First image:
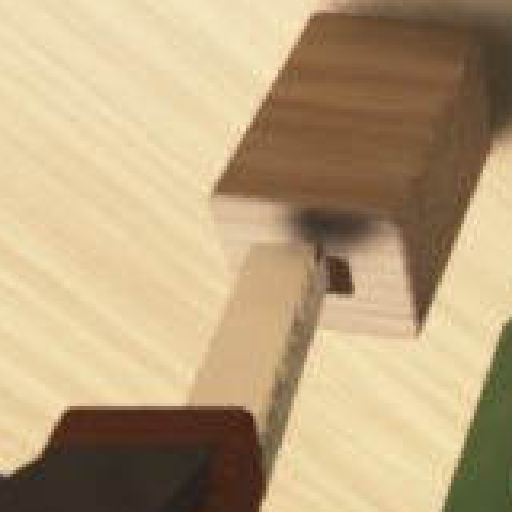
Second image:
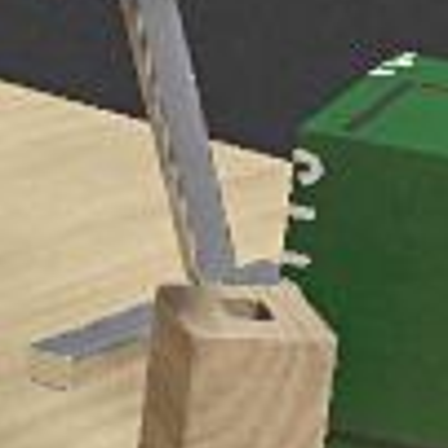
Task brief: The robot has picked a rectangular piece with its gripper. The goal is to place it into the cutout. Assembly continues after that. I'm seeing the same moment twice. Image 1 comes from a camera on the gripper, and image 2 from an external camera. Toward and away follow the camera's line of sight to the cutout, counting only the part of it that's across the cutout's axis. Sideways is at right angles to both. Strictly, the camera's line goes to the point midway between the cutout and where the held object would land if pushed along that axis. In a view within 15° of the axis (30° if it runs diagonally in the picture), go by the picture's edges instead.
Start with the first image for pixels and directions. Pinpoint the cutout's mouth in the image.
(316, 273)

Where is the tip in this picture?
(289, 266)

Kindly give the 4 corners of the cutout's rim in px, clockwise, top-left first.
(274, 248), (347, 257), (356, 297), (285, 287)

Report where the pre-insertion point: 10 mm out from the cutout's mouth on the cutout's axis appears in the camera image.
(282, 344)

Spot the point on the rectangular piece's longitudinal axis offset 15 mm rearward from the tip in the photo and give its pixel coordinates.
(260, 347)

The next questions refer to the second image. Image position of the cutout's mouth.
(246, 309)

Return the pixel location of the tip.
(213, 279)

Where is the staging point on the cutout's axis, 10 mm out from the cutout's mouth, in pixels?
(255, 232)

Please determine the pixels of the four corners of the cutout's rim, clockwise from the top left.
(215, 298), (261, 299), (277, 320), (230, 318)

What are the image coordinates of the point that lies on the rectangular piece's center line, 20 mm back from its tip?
(176, 122)

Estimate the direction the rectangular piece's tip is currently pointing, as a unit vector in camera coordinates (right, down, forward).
[0.24, 0.96, 0.11]

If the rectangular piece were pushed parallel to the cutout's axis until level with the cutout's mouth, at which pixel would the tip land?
(210, 309)

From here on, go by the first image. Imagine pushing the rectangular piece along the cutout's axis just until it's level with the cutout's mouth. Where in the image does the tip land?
(302, 239)

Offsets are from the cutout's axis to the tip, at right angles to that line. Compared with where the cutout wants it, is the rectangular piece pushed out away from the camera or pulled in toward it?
Pulled in

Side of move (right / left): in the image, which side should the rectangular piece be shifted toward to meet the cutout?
Right

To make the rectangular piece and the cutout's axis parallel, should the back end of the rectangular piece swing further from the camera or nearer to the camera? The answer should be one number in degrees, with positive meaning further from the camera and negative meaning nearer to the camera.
20.4

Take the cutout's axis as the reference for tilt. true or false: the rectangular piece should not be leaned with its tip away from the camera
true

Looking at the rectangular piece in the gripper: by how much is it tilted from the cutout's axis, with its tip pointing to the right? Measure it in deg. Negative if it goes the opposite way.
-3.4
